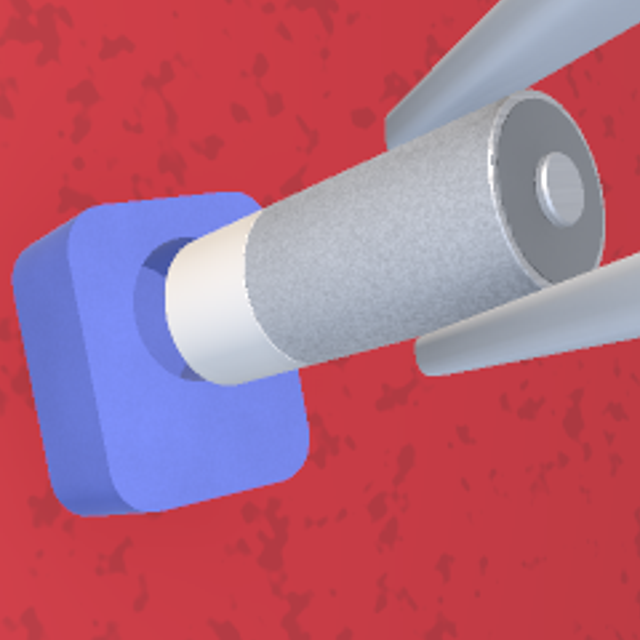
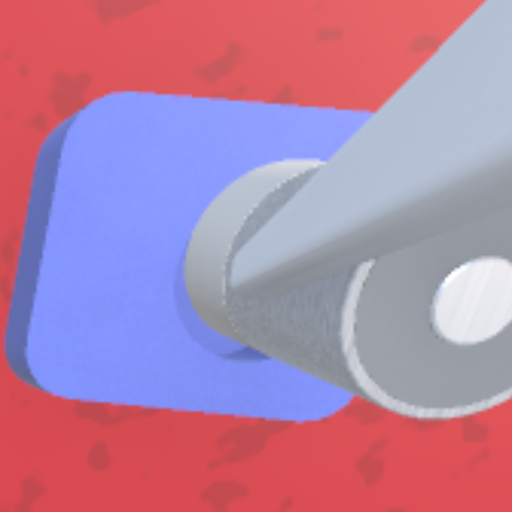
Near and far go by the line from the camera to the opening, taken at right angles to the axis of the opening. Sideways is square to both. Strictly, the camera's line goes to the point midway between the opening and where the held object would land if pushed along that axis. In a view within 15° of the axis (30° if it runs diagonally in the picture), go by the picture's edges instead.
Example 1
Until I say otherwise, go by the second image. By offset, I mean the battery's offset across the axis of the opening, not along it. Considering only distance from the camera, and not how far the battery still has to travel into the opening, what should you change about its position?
Move it farther from the camera
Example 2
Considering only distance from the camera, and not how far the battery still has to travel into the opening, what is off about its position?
It is too close to the camera
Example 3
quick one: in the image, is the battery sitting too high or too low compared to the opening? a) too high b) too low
a
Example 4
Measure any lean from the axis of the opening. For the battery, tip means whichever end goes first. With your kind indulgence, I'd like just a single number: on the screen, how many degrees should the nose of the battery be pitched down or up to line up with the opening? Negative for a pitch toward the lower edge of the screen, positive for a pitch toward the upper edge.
-8°
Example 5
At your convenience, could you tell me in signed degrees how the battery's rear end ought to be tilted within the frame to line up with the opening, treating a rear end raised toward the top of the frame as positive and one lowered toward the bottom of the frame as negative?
+8°
